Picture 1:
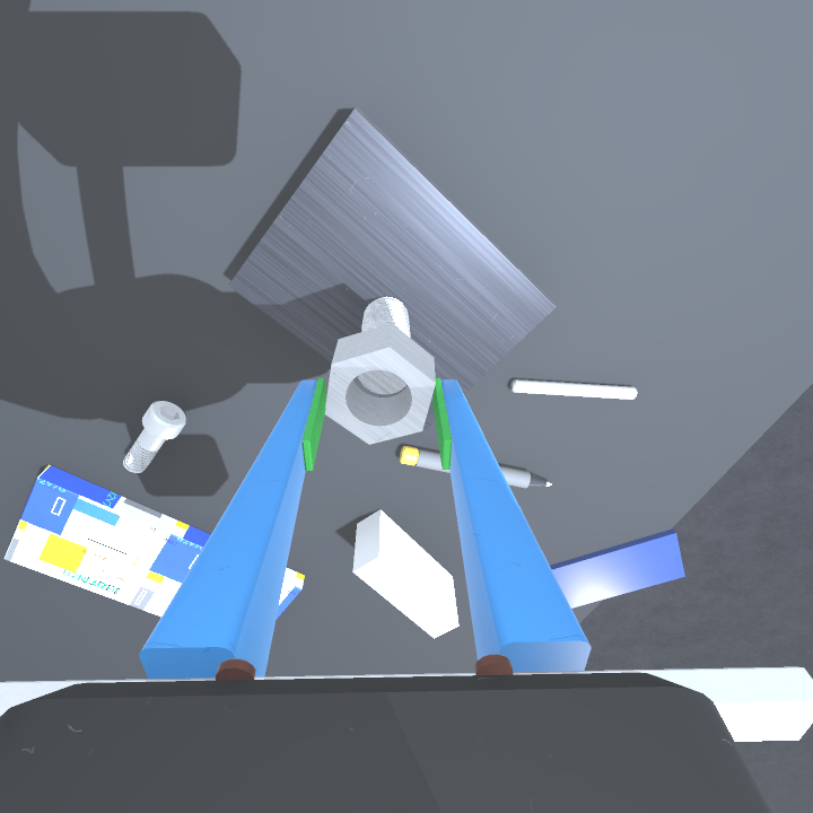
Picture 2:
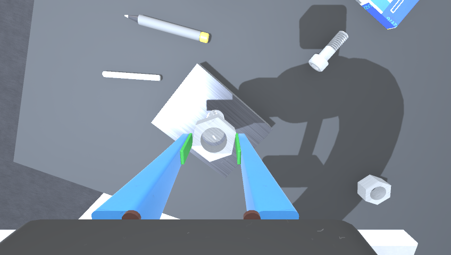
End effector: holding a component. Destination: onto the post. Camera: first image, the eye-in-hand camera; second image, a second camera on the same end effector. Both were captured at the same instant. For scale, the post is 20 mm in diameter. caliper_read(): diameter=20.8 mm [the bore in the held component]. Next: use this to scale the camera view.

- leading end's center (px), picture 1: (381, 371)
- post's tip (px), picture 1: (384, 371)
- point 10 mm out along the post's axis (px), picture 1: (384, 384)
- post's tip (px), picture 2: (213, 132)
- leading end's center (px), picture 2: (214, 134)
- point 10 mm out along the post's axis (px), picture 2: (212, 136)
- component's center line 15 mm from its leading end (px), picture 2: (213, 139)
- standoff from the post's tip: 2 mm
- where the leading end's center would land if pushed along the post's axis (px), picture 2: (214, 133)
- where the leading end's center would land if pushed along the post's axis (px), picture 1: (381, 368)

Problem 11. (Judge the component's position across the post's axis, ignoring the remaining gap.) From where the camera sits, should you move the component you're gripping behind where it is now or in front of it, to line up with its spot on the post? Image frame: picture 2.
In front

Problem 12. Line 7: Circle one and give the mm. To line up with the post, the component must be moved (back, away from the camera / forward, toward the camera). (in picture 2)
Forward, toward the camera, 1 mm

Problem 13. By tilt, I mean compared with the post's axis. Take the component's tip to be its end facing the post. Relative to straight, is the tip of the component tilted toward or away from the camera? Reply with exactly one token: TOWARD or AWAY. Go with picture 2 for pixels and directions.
AWAY

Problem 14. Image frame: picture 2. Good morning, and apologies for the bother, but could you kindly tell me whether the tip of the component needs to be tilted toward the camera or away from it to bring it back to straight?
Toward

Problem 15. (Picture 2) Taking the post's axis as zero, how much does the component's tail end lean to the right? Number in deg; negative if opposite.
1
